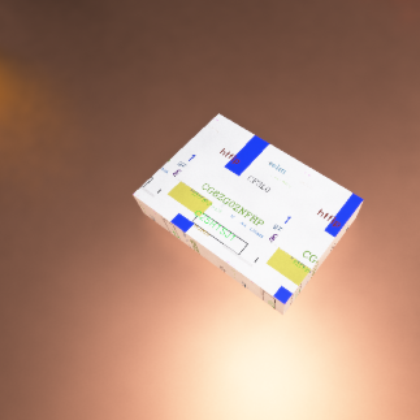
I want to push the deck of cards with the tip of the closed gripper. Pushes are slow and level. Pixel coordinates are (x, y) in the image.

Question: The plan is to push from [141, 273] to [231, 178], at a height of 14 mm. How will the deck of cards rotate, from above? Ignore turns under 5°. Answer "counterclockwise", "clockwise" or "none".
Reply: clockwise
